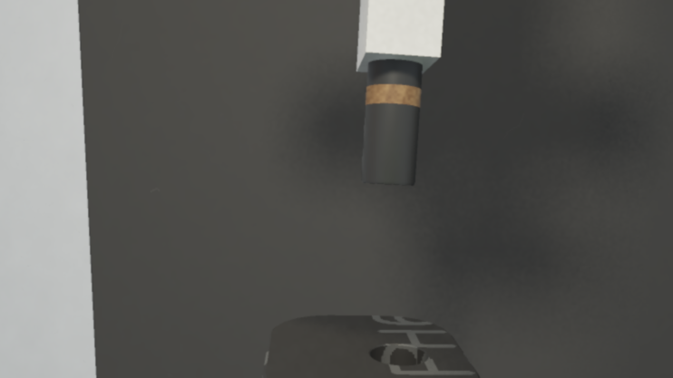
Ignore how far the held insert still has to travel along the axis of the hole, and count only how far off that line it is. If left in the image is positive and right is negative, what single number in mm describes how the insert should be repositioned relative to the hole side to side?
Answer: -2.4 mm

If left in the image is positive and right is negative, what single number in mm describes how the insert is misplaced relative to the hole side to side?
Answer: +2.4 mm

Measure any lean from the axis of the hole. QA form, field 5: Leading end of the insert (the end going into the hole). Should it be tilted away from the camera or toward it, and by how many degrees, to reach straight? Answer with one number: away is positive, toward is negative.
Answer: 6°

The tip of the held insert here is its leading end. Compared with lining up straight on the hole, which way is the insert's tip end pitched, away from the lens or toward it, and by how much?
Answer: Toward the lens, 6°

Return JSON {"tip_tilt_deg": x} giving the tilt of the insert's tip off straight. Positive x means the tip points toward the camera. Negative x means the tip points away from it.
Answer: {"tip_tilt_deg": 6}

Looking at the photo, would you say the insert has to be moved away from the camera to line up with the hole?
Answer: No

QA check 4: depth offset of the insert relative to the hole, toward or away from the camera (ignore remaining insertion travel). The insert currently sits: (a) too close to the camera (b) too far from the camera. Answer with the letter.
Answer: b

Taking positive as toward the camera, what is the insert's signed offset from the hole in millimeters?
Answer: -5.8 mm
